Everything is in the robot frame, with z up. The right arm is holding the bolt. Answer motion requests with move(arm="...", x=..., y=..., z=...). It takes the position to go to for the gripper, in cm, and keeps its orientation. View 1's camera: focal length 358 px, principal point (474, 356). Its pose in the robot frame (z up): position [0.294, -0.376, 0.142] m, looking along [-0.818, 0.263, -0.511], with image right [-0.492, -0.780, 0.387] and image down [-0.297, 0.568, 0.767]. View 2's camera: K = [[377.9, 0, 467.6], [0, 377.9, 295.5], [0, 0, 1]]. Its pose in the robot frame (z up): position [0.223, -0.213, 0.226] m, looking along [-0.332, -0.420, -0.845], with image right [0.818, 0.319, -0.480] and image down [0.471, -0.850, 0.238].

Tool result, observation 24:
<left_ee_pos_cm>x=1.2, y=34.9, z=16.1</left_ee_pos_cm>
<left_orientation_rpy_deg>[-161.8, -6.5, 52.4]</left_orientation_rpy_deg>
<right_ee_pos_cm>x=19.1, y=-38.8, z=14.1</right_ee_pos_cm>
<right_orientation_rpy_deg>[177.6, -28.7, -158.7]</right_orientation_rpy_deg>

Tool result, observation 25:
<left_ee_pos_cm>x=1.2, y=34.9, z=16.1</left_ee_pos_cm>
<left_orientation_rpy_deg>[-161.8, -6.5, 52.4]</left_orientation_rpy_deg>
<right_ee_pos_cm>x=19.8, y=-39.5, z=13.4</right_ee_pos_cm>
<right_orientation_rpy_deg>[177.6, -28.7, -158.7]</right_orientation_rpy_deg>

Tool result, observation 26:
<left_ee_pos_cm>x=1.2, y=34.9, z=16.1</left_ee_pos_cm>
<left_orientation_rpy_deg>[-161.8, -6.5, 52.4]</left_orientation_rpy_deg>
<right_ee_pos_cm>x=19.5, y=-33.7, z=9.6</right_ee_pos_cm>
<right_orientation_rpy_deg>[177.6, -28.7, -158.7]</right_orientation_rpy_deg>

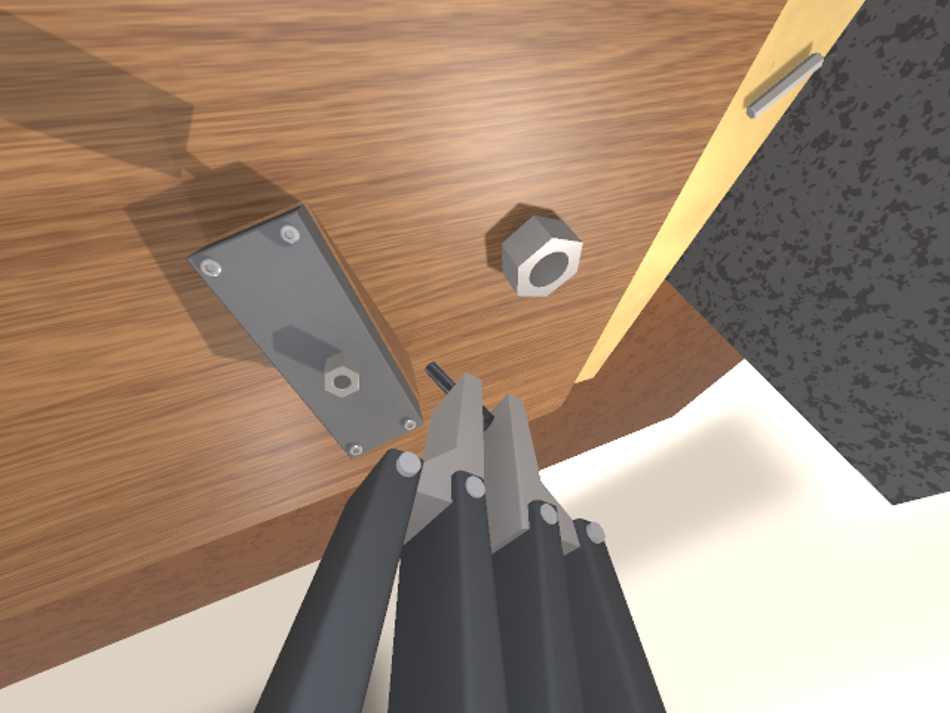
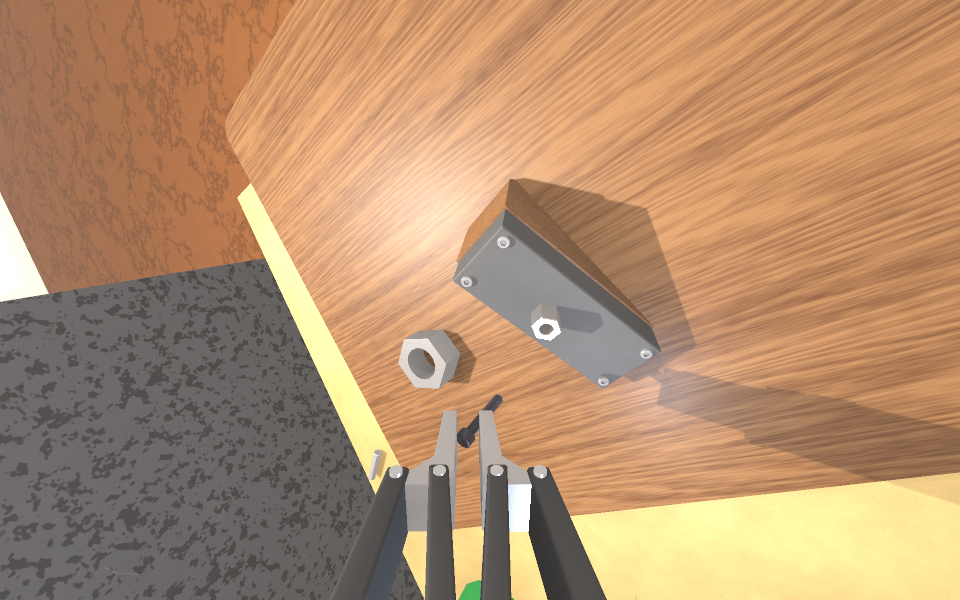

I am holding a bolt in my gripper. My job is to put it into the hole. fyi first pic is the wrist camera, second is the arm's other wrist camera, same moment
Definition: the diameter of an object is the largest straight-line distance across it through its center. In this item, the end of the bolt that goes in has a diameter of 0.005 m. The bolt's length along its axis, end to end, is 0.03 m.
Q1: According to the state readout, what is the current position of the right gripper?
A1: x=19.5, y=-33.7, z=9.6
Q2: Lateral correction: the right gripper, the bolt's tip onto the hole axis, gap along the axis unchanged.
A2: move(arm="right", x=20.7, y=-30.4, z=9.7)
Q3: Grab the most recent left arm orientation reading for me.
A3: [-161.8, -6.5, 52.4]
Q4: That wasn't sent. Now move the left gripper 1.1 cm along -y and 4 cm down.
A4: move(arm="left", x=1.2, y=33.8, z=12.1)
